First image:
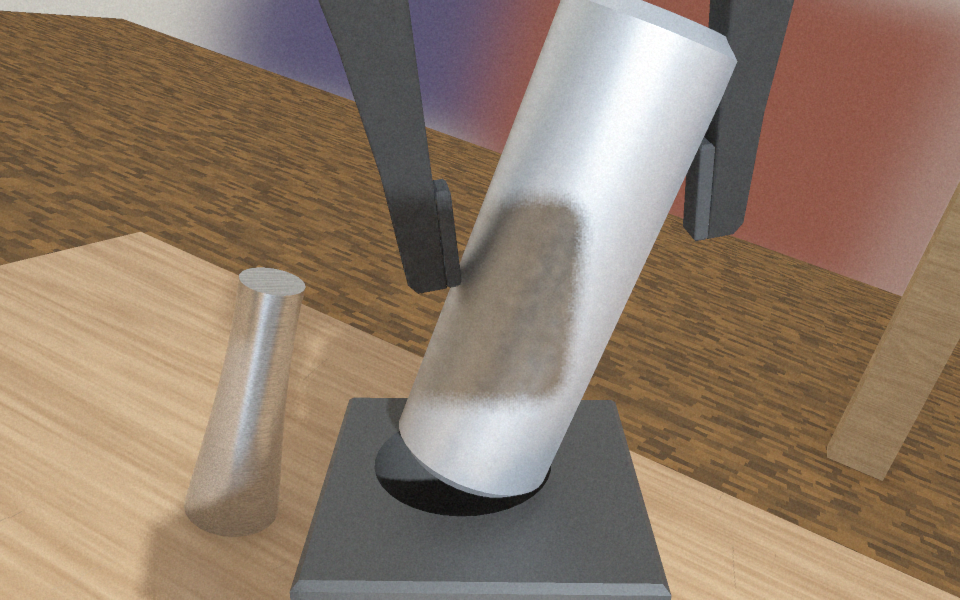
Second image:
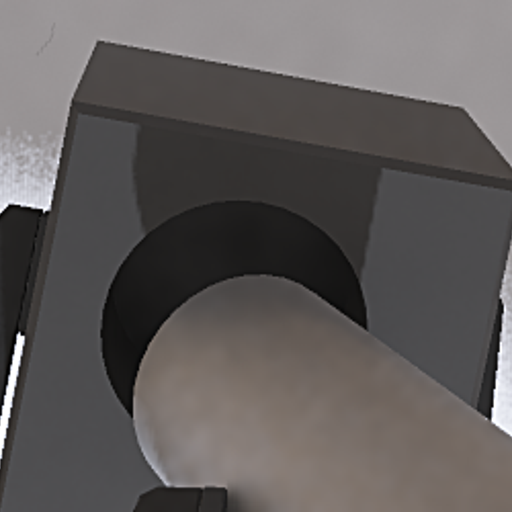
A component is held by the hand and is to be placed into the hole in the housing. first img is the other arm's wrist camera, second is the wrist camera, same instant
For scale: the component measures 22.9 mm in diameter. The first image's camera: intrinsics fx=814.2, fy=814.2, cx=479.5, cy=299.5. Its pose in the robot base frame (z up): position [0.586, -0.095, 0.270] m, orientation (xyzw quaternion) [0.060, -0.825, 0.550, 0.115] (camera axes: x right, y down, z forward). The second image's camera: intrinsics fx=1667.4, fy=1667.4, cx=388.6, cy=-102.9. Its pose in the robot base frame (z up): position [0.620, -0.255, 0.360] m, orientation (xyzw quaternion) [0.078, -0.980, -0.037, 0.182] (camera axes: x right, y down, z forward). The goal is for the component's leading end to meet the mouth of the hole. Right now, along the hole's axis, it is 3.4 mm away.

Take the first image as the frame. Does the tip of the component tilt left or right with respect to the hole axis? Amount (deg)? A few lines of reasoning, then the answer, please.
Tip at (468, 456)
50 mm back along its center line: (603, 137)
If it were straight, that would be at (468, 115)
The difference has a component of 136.5 px right
At about 7.91 px/mm, that's 136.5 / 7.91 = 17.3 mm
Its back end leans asin(17.3 / 50) = 20° that way, so its tip points left
So: 20° left
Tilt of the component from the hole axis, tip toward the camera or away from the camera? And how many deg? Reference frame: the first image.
2° toward
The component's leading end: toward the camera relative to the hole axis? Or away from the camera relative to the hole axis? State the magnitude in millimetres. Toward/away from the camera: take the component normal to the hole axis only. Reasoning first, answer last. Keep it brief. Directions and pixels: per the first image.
The first image: tip at (468, 456), hole at (463, 460)
The second image: tip at (236, 381), hole at (235, 331)
Let g be the gap along the axis, d the offset away from the first image's camera, and s the offset to the right in the first image
s ≈ 0.8 mm
In the first image it looks 0.7 mm out along the axis: 0.83 g + 0.56 d = 0.7
In the second image it looks 4.9 mm out along the axis: 0.31 g - 0.93 d + 0.21 s = 4.9
Solving: g = 3.5 mm, d = -3.9 mm
So: 3.9 mm toward
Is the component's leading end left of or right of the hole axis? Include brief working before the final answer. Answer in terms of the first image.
Tip at (468, 456), hole at (463, 460)
Gap along the axis ≈ 3.4 mm
Pushed straight in, it lands at (468, 475)
Its miss has a component of 5.1 px right
Scale that way ≈ 6.58 px/mm
Offset = 5.1 / 6.58 = 0.8 mm
So: right
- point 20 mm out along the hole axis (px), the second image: (239, 402)
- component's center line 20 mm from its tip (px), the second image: (318, 458)
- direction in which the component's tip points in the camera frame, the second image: [-0.45, -0.08, 0.89]
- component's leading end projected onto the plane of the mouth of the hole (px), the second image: (236, 369)
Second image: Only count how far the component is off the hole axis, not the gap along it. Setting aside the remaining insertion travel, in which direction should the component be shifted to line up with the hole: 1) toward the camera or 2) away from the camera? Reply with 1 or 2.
1
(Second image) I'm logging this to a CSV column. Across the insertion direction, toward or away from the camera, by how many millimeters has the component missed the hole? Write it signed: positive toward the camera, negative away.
-4.0
